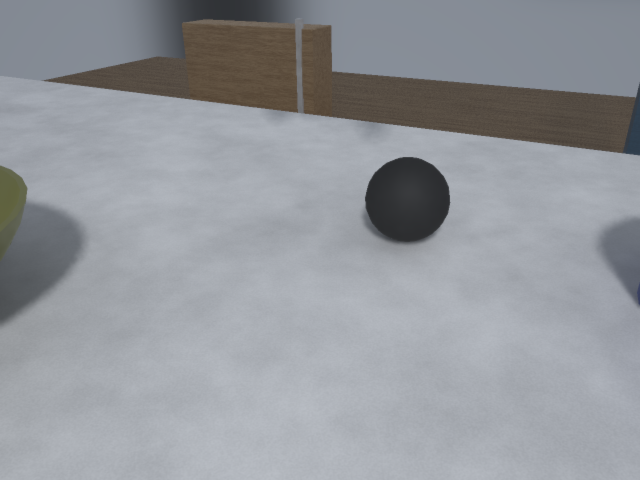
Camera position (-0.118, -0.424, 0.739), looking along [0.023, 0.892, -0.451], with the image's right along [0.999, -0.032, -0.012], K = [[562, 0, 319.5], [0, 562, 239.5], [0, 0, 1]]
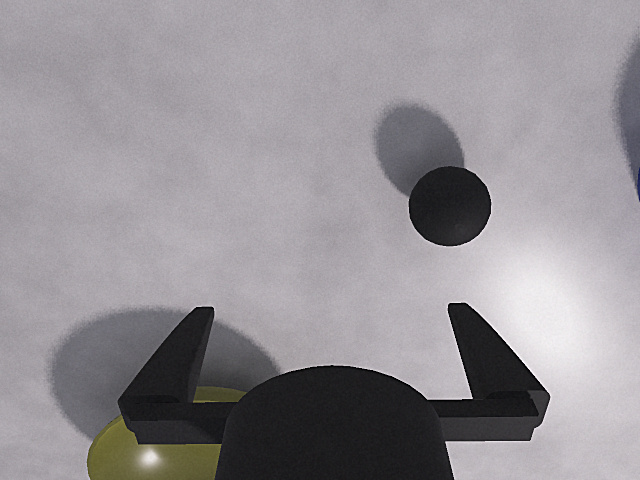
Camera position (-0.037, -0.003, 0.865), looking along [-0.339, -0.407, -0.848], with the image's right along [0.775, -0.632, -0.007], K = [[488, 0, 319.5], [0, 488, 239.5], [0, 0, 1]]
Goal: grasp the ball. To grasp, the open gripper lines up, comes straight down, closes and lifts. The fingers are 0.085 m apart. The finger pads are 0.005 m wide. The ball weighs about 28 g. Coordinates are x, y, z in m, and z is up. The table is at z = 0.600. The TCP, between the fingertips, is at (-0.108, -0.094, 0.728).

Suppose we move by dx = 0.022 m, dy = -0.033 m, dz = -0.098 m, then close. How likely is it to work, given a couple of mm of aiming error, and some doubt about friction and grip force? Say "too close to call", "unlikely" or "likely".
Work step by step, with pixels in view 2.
Open fingertips: (319, 211) and (475, 208)
Their height above the table: 0.030 m
Way in: a finger hits the ball at (480, 219).
Answer: unlikely

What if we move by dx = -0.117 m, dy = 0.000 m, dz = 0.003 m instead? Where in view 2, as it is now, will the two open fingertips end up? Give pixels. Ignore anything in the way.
(27, 442) and (219, 440)

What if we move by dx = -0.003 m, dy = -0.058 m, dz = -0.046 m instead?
(312, 322) and (484, 320)

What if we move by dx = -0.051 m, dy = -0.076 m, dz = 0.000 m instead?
(255, 462) and (439, 460)

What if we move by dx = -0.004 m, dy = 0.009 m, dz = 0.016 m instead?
(176, 330) and (432, 326)
